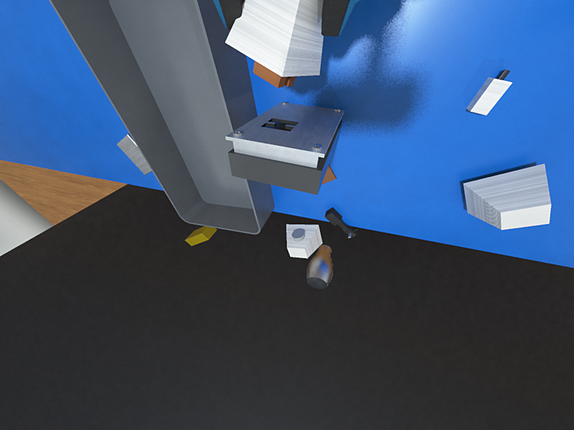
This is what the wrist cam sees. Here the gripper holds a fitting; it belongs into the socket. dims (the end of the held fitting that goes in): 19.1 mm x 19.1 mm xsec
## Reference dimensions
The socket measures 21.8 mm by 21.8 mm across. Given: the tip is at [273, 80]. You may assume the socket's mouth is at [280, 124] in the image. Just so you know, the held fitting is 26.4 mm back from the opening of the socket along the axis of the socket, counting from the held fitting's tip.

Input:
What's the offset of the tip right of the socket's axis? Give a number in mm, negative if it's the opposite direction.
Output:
-4.7
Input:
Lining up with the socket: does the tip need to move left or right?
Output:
Right
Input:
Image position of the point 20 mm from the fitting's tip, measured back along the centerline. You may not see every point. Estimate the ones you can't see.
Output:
[283, 40]
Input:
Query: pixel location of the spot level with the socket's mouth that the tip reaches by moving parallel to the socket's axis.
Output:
[274, 123]
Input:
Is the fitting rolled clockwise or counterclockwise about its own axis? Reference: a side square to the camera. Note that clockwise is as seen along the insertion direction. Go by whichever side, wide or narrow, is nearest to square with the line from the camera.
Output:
Clockwise
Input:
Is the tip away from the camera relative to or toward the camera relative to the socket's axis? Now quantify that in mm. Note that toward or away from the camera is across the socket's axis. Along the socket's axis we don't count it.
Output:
Unclear from this view: probably between 0.0 mm and 10.0 mm away. I'd look again from closer, or from another side.
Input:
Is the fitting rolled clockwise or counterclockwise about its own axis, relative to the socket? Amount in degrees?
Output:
12 deg clockwise
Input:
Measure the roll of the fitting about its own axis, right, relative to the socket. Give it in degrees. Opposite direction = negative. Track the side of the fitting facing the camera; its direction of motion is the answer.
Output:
-12
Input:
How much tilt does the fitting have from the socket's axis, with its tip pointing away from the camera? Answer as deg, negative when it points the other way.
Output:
7
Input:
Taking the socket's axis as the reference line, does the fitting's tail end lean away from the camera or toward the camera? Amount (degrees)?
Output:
7 deg toward
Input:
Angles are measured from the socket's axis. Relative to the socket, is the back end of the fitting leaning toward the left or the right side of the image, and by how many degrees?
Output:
Toward the right side, 17 degrees
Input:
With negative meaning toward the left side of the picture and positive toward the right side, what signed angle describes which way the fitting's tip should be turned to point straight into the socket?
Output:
+17°
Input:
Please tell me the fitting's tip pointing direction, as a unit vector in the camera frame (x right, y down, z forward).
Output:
[-0.34, 0.63, 0.70]
